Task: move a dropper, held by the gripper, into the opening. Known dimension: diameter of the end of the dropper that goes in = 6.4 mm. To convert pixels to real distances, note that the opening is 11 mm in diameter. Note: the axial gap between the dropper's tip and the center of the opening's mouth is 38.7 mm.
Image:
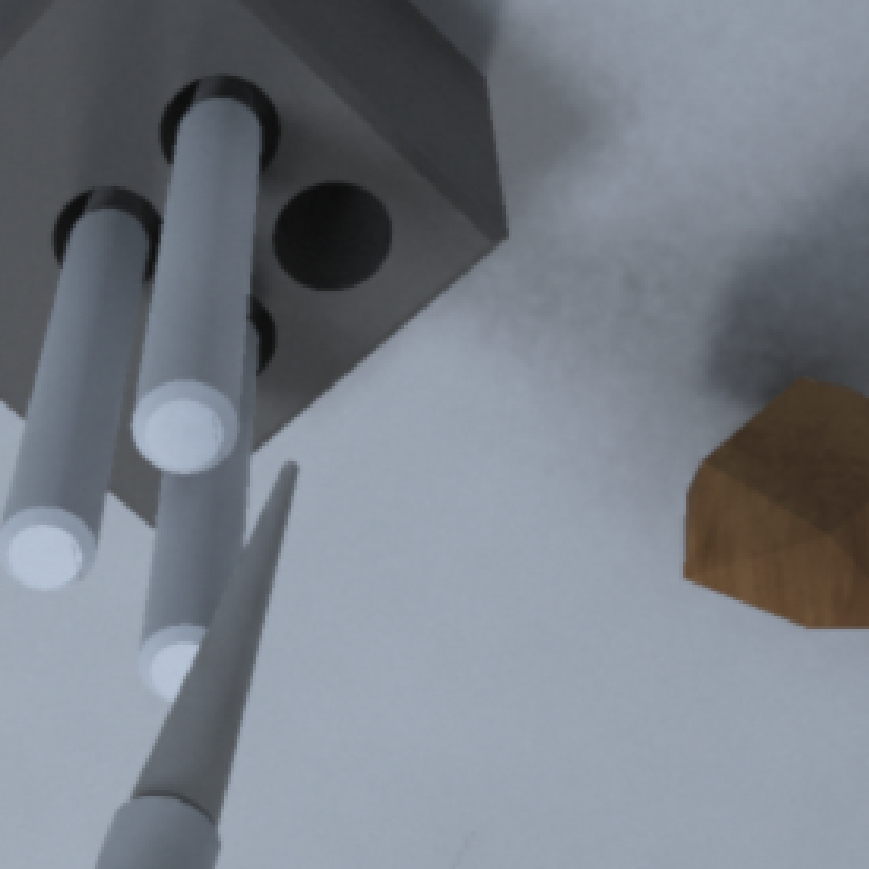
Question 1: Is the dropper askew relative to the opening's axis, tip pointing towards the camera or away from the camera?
Towards

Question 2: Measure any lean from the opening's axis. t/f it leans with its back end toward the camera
false

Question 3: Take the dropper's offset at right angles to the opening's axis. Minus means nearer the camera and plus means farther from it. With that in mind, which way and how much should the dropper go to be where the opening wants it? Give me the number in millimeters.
-2.0 mm

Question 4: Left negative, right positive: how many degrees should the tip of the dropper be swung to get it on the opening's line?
-11°

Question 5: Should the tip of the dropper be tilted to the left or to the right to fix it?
The tip should be tilted to the left.

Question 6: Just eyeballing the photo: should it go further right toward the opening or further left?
It should go further right.

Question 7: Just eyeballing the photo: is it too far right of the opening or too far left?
It's too far left.

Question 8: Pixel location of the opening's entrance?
(332,237)

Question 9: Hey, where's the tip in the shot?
(291,466)

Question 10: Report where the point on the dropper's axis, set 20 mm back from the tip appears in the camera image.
(235,632)

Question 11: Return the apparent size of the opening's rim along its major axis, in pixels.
121

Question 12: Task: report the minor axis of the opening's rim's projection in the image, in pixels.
108

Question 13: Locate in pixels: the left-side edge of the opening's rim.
(272,238)

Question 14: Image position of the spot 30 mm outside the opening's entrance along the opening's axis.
(330,391)

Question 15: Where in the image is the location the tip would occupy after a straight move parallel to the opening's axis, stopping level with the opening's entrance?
(299,258)

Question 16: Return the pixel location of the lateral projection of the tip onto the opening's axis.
(330,444)

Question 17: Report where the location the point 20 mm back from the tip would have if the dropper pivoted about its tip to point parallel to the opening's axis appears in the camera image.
(286,607)

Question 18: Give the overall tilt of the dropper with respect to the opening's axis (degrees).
13
